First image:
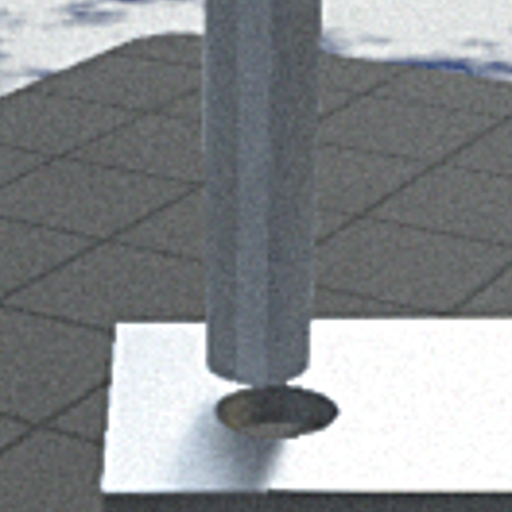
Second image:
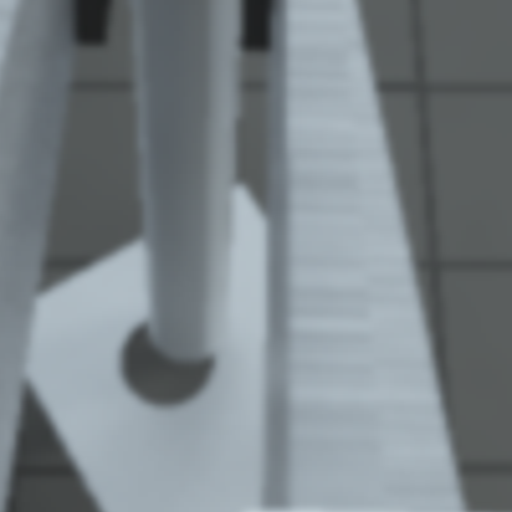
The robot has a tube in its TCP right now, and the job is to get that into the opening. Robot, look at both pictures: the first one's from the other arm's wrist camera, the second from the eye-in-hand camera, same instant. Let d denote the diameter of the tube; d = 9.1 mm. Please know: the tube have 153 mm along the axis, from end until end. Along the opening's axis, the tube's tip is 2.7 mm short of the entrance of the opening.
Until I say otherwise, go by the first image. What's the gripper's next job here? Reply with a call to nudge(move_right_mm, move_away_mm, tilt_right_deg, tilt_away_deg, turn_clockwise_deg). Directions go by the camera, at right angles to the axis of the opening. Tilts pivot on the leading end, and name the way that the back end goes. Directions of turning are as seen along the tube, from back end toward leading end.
nudge(1.7, -3.7, 0, 0, 0)
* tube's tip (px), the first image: (258, 363)
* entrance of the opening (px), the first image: (277, 410)
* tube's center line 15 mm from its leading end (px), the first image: (260, 194)
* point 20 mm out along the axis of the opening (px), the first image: (283, 182)
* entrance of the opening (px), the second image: (167, 360)
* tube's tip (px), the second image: (188, 323)
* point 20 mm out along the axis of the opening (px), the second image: (165, 290)
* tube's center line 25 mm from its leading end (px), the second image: (188, 229)
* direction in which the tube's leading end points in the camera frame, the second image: [-0.05, 0.60, 0.80]
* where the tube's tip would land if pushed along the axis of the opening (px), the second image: (188, 332)
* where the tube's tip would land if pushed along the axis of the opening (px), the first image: (257, 391)

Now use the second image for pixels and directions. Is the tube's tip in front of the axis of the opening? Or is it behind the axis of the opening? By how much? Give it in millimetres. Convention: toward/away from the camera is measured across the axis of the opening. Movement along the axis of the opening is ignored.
3.3 mm behind

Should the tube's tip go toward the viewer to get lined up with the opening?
yes

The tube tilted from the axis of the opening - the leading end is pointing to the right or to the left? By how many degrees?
0.4° right
